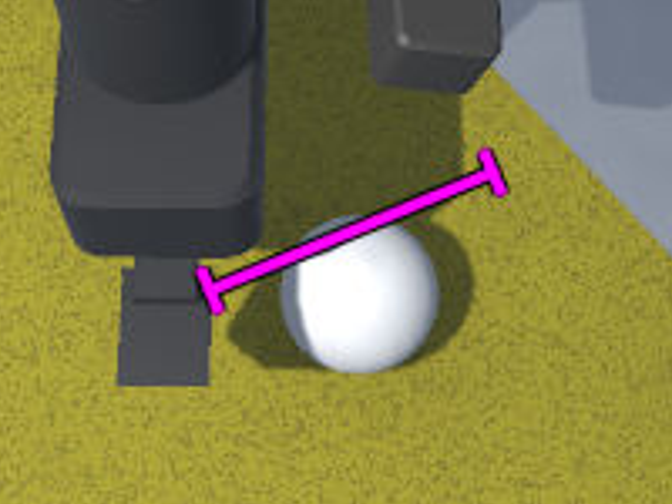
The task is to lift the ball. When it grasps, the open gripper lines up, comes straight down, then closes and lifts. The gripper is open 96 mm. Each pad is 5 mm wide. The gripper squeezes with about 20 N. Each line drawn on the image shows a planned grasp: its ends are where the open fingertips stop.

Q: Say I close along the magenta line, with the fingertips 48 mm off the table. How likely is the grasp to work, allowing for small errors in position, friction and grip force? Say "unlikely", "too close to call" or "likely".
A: unlikely
